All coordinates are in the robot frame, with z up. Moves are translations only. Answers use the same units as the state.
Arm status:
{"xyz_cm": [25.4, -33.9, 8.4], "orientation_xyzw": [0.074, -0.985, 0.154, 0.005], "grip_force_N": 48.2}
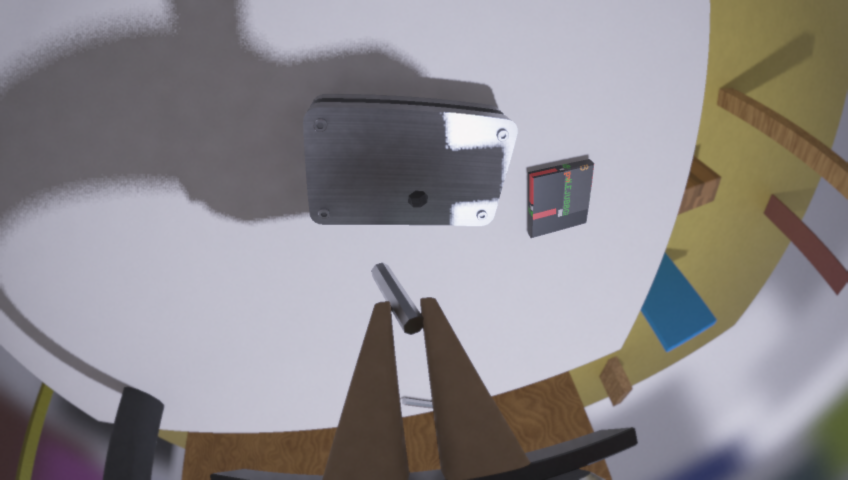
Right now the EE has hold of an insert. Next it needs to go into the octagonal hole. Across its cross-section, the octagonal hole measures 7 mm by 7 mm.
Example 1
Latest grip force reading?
48.2 N
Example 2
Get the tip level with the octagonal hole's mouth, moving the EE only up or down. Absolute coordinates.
[25.4, -33.9, 7.3]
